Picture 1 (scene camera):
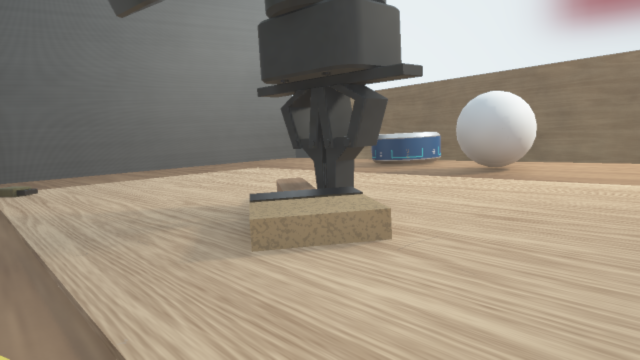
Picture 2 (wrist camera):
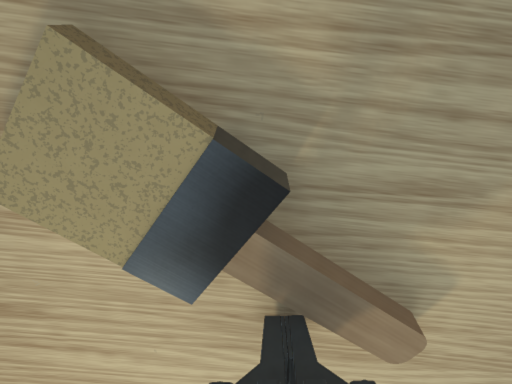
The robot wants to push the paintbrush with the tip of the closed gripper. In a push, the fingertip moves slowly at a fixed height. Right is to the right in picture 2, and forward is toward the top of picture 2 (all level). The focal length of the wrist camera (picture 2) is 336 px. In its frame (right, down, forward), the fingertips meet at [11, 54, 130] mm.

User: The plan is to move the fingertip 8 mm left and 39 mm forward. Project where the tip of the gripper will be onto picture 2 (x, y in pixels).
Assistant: [263, 249]

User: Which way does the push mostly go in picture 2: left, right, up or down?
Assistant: up

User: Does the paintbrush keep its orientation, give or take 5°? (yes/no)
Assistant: no

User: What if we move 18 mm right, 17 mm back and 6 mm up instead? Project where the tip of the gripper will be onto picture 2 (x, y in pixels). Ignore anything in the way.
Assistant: [327, 373]
